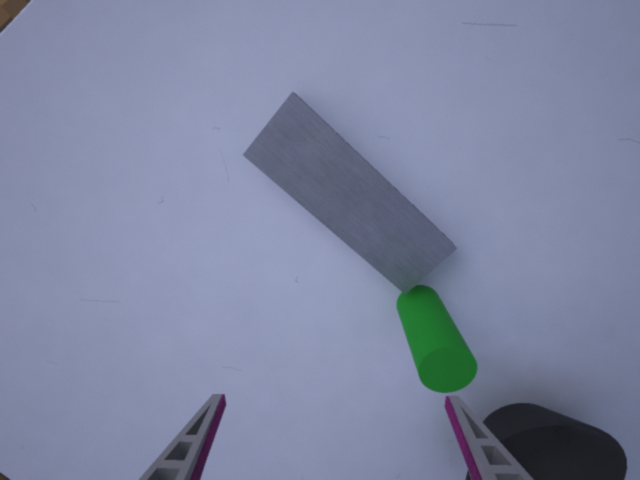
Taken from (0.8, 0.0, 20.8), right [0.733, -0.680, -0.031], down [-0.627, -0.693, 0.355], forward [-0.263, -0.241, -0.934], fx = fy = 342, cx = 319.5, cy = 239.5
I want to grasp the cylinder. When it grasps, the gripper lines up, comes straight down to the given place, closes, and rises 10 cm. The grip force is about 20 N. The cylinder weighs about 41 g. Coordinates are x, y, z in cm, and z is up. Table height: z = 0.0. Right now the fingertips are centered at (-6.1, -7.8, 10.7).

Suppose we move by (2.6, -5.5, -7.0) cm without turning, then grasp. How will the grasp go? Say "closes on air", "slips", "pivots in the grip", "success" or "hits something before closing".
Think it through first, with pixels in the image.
Open fingertips: (356, 338) and (499, 338)
Their height above the table: 3.7 cm
Way in: clear.
The fingers overlap it by 2.8 cm from their tips.
Width at the pads: 2.9 cm
Once gripped, the pads press on it head-on.
Weight: about 41 g
Center of mass: (430, 332), 0.1 cm horizontally from the middle of where it's gripped
The pads can hold that.
Answer: success

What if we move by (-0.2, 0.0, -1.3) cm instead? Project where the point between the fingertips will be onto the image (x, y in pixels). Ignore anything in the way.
(330, 377)

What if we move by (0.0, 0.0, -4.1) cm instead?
(333, 335)
